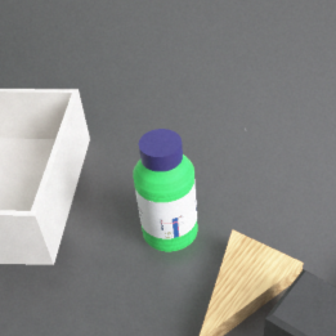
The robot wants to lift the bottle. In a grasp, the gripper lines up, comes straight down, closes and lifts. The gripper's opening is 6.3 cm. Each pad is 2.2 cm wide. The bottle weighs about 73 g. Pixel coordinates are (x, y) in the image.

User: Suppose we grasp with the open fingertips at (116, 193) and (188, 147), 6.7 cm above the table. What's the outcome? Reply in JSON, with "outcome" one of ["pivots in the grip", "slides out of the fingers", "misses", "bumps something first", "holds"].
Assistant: {"outcome": "holds"}
